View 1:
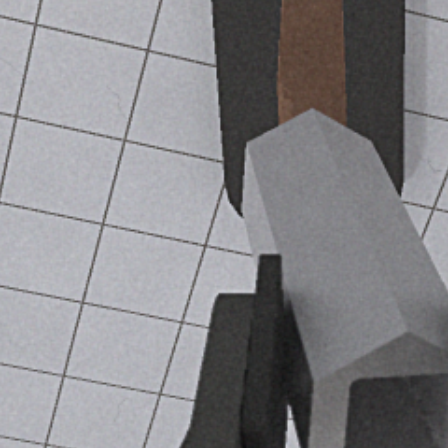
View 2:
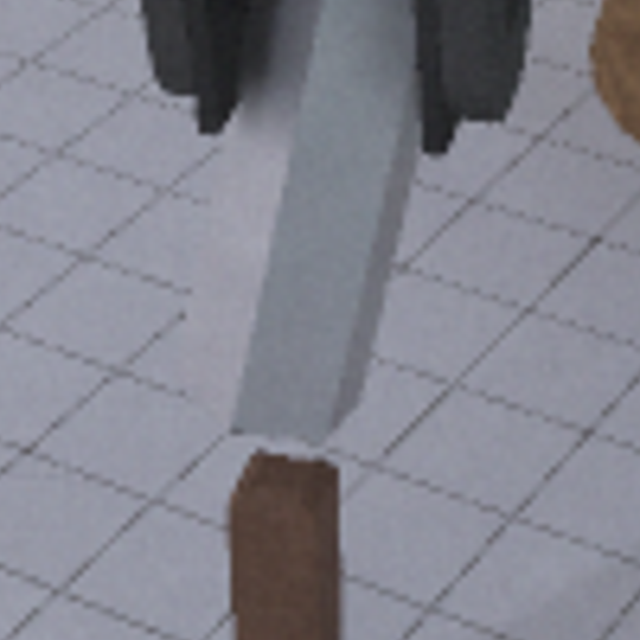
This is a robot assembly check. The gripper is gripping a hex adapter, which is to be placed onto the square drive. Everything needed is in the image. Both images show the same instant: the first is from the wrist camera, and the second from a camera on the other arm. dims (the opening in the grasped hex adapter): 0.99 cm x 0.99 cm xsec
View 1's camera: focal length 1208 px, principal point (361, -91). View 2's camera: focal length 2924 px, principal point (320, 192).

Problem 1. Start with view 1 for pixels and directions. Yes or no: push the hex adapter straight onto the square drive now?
No. Swing the hex adapter's back end 10° left and 10° away from the camera, pivoting on its leading end. Roll it 7° counterclockwise, as seen from its back end. Move the hex adapter 0.7 mm right and 1.9 mm towards the camera. Then guide it straight on.
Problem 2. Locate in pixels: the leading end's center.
(306, 174)
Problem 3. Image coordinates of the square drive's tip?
(312, 114)
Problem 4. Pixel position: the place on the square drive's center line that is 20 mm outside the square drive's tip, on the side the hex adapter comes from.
(311, 207)
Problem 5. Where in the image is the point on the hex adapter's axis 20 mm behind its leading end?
(335, 254)
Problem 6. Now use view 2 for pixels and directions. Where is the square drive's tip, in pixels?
(282, 472)
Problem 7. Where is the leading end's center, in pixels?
(266, 394)
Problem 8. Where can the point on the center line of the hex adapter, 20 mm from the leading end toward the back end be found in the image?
(305, 217)
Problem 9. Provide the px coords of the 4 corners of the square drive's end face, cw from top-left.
(256, 444), (329, 454), (309, 501), (234, 490)
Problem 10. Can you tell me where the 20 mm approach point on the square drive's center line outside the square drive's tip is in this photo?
(275, 310)
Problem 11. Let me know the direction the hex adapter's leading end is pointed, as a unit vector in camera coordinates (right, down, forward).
[-0.20, 0.88, 0.43]
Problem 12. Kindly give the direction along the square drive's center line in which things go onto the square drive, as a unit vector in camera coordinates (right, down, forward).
[0.02, 0.84, 0.54]
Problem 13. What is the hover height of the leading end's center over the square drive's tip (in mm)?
11.0
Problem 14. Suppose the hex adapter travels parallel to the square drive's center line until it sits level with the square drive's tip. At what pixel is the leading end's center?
(270, 482)
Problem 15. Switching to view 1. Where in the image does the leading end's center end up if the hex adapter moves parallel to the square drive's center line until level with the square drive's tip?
(307, 126)
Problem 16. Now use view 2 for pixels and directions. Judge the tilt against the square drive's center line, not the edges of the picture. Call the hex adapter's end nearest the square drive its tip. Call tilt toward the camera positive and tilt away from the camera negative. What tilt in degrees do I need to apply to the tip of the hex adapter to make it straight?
-6°
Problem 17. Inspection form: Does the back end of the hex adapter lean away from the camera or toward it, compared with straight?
The back end leans 6° away from the camera.
